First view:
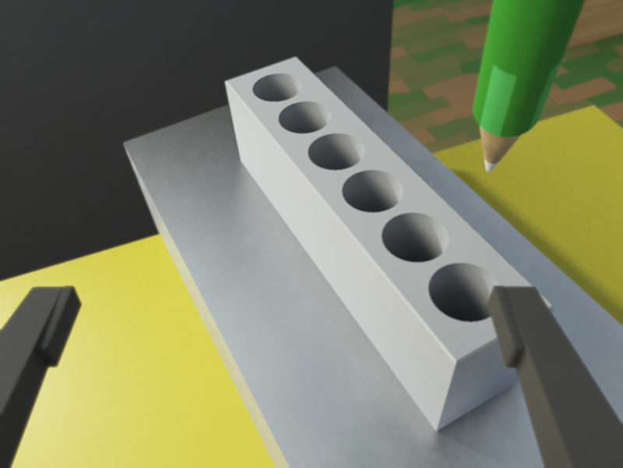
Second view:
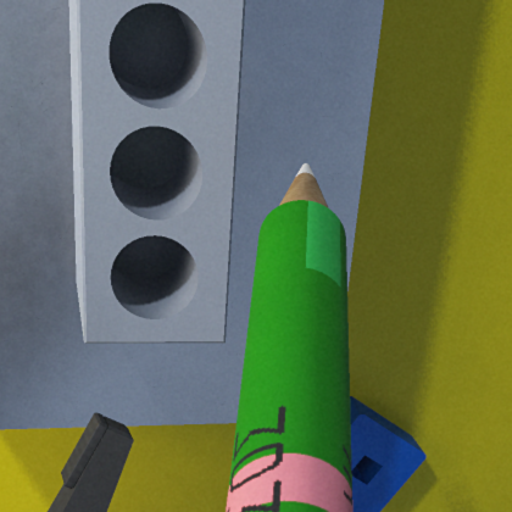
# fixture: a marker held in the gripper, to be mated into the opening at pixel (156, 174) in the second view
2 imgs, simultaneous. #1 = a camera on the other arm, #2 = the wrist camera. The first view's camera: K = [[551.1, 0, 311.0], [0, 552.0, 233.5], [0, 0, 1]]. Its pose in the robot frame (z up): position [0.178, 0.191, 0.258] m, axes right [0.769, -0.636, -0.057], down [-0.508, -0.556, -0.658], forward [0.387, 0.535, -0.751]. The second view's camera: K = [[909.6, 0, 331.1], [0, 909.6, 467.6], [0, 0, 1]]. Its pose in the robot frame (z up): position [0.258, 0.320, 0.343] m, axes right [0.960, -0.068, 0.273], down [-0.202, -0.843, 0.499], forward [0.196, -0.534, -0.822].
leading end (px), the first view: (489, 169)
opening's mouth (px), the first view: (414, 236)
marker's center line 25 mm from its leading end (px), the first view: (500, 129)
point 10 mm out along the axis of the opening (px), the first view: (417, 215)
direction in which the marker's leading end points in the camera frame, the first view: [0.15, 0.38, 0.91]
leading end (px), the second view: (306, 167)
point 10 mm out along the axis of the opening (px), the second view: (161, 184)
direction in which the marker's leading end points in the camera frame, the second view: [0.00, -0.68, 0.73]
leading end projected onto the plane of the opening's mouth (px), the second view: (296, 158)
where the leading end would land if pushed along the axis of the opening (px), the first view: (484, 188)

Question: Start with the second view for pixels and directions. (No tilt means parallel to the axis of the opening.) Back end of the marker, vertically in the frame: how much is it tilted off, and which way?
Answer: 11.5°, down

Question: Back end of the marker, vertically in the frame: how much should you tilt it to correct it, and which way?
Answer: 11.5°, up

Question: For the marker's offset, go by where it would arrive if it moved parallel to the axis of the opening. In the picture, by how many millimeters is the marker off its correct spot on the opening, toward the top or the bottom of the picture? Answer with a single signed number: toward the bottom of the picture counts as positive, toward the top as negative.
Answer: -1 mm

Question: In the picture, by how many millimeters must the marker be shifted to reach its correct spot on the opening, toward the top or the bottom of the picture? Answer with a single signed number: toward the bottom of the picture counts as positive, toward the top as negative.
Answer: +1 mm

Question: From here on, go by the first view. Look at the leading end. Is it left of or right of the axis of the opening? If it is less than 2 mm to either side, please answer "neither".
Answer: right

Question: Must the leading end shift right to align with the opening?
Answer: no

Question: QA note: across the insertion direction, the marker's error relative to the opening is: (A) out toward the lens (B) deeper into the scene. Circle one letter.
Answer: B
